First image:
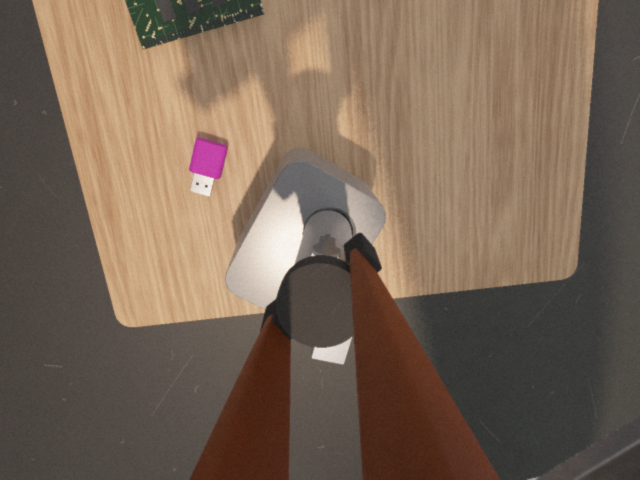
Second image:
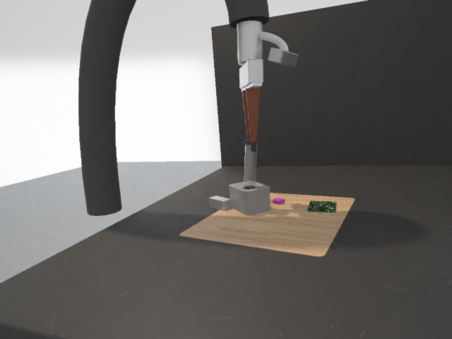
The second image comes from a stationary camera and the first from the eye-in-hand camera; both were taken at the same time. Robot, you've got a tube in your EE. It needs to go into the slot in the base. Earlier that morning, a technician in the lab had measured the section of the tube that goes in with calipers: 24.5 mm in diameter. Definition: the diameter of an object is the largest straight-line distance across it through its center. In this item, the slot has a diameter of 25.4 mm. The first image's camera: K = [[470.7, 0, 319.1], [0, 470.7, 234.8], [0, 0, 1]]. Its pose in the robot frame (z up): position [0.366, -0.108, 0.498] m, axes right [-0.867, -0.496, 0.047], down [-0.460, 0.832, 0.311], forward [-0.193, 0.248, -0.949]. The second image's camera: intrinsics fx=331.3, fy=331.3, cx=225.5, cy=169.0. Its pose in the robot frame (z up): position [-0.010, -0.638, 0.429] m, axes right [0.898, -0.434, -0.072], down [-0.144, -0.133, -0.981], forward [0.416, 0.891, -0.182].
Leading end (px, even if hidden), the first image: x=327, y=233
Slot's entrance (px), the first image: x=329, y=233
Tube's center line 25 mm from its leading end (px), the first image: x=326, y=246
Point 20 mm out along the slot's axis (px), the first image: x=332, y=246
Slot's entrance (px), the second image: x=249, y=187
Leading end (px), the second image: x=249, y=186
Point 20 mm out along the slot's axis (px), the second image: x=248, y=178
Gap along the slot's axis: 2 mm
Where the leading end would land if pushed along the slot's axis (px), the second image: x=249, y=187
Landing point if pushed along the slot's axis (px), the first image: x=327, y=231
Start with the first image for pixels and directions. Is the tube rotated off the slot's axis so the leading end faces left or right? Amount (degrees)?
4° right
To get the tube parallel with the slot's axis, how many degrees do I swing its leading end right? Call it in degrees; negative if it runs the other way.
-4
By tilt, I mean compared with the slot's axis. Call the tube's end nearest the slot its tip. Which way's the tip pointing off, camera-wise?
Away from the camera.
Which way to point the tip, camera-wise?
Toward the camera.
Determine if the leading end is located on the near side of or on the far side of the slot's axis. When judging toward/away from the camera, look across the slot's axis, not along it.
Near side
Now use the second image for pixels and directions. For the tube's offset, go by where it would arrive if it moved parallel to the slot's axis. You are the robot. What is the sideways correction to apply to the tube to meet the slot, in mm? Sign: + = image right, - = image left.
-1 mm
